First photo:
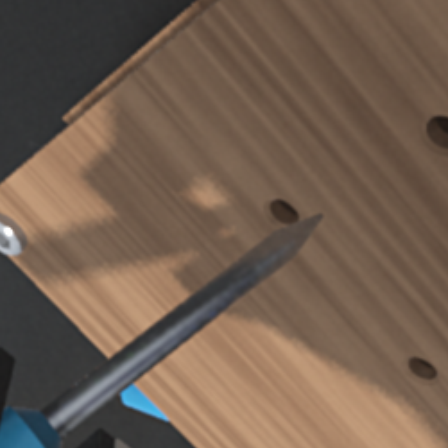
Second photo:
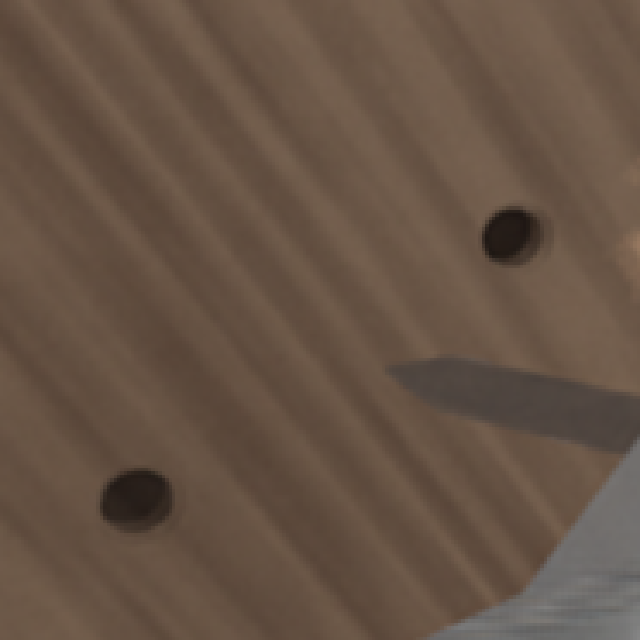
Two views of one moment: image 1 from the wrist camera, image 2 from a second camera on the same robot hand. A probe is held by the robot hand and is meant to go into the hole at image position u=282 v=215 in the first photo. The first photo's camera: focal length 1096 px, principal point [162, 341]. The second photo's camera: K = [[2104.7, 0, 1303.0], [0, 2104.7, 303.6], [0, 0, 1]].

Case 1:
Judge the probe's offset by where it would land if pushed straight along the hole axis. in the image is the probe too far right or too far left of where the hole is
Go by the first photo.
too far right
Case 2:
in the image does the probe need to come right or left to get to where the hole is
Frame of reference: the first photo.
left
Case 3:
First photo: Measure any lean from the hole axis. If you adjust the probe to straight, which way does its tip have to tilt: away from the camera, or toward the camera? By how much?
Away from the camera, 16 degrees
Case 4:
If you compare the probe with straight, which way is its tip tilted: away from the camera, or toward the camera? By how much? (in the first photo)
Toward the camera, 16 degrees
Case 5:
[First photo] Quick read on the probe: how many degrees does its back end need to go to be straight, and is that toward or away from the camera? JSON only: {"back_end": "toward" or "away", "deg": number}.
{"back_end": "toward", "deg": 16}
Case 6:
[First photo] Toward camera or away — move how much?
9.7 mm away from the camera.
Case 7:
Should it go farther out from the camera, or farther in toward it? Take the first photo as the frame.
Farther out from the camera, 9.7 mm.
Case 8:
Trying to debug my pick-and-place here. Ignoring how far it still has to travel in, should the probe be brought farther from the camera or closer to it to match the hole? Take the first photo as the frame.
Farther
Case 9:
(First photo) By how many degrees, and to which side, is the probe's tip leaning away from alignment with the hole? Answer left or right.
14 degrees, right
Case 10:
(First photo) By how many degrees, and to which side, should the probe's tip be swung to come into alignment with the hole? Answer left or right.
14 degrees, left
